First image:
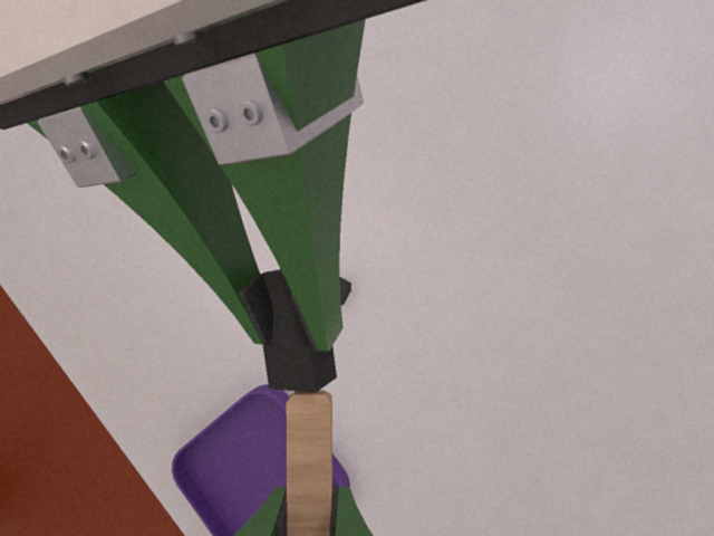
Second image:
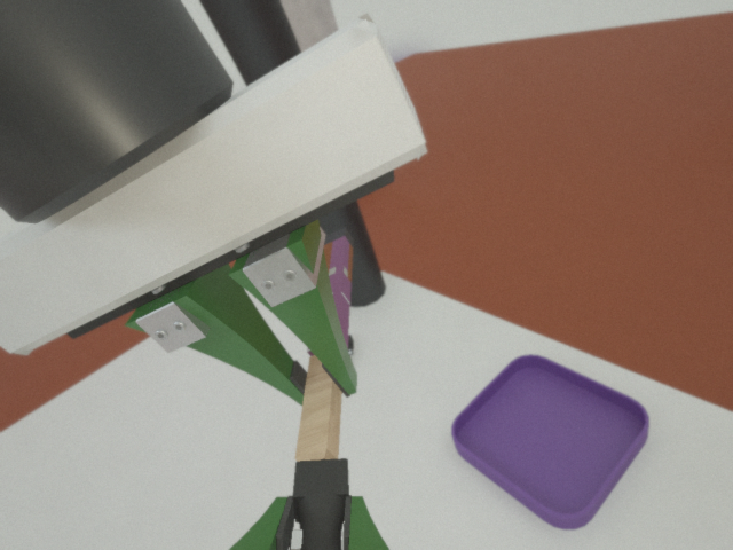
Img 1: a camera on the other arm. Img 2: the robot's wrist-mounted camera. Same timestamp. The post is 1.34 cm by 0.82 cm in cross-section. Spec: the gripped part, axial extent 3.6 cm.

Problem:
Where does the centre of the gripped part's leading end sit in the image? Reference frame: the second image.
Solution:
[322, 471]

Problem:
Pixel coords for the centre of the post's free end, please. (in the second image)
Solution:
[316, 465]

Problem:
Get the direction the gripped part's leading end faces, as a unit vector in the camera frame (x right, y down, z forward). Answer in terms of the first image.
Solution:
[0.12, 0.99, 0.09]

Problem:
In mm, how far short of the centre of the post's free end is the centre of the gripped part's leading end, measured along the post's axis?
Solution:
3 mm

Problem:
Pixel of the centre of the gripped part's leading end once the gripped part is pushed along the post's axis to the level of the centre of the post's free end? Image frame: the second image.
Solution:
[323, 465]

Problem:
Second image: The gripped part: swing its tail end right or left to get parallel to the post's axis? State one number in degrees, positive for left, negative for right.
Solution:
3

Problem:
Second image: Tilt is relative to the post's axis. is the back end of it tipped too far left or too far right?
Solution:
right

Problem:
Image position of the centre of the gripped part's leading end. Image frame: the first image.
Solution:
[303, 383]

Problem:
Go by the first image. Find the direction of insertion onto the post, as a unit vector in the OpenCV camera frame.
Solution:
[0.00, 1.00, 0.01]

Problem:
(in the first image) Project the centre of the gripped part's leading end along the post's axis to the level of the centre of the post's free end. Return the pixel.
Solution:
[303, 391]

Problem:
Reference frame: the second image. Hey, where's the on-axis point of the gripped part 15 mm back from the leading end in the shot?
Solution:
[321, 511]

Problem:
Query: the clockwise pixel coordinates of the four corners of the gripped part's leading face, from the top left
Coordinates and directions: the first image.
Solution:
[267, 389], [292, 374], [338, 377], [316, 393]

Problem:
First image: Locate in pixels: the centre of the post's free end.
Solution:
[309, 392]

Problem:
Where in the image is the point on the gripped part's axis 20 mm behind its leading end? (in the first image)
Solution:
[294, 321]

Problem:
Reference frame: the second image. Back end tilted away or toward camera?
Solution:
toward

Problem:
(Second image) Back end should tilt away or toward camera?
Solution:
away

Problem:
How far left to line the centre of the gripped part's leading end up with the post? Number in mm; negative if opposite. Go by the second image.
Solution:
3

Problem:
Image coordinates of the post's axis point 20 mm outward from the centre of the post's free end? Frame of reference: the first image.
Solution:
[309, 328]

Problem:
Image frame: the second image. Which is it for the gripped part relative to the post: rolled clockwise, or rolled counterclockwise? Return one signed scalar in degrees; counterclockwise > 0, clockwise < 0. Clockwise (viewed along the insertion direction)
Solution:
-28

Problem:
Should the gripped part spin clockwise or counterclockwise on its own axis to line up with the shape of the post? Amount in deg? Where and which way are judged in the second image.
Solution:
counterclockwise, 28°

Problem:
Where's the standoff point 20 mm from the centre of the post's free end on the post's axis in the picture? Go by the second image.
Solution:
[310, 522]

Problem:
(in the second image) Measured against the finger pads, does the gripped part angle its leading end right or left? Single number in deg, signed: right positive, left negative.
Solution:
-4

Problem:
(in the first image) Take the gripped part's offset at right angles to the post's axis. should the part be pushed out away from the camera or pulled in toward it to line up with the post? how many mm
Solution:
pulled in toward the camera, 2 mm

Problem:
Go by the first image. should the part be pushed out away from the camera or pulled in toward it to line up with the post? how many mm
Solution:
pulled in toward the camera, 2 mm
